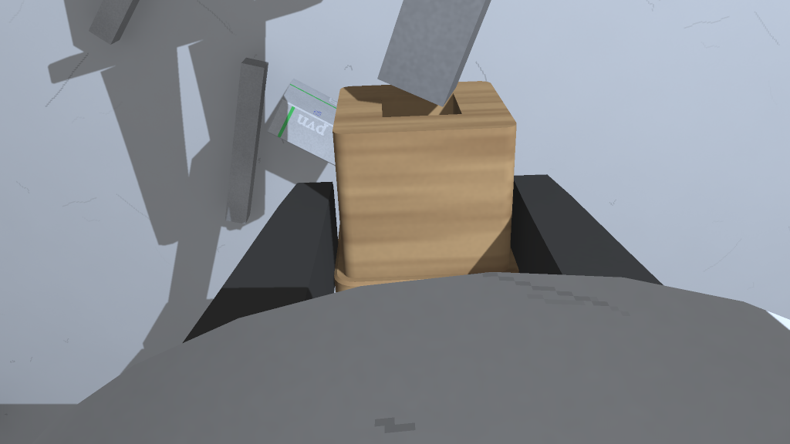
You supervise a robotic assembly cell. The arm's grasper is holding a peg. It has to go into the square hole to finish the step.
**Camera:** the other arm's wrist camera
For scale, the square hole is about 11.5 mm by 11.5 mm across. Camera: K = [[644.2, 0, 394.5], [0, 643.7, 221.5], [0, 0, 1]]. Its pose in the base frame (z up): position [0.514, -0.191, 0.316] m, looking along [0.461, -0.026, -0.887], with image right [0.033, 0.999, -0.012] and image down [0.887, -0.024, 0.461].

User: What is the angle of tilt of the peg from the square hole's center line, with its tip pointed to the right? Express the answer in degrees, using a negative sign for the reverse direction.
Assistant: -20
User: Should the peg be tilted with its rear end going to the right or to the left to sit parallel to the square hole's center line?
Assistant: Left
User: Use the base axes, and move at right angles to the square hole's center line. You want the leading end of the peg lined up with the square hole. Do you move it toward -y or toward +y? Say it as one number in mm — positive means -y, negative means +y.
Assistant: -0.1
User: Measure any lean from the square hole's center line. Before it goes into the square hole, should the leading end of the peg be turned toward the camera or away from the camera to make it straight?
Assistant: toward
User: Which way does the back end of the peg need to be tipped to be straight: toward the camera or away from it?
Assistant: The back end needs to be tipped away from the camera.
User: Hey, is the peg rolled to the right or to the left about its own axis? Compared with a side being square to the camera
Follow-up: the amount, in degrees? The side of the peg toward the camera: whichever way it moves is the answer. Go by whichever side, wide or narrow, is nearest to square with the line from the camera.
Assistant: 7° left
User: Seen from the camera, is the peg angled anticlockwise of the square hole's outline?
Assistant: No
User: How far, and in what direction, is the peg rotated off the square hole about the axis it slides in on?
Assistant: 17 degrees clockwise
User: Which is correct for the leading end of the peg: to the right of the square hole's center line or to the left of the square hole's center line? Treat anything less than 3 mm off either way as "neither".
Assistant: neither
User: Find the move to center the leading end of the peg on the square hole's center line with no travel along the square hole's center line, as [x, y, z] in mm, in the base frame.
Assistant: [0.0, 0.1, 1.6]
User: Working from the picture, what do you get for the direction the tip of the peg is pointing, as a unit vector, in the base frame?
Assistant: [0.93, -0.35, -0.09]
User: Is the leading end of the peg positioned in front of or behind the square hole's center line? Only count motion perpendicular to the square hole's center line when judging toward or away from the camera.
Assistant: Behind
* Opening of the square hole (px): (419, 104)
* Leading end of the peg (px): (418, 83)
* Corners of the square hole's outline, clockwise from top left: (381, 95), (453, 92), (462, 114), (382, 117)
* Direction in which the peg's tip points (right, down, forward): [-0.32, 0.79, 0.52]
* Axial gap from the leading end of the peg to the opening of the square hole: 2.8 mm
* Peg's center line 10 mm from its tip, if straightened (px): (417, 15)
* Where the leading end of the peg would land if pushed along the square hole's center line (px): (418, 101)
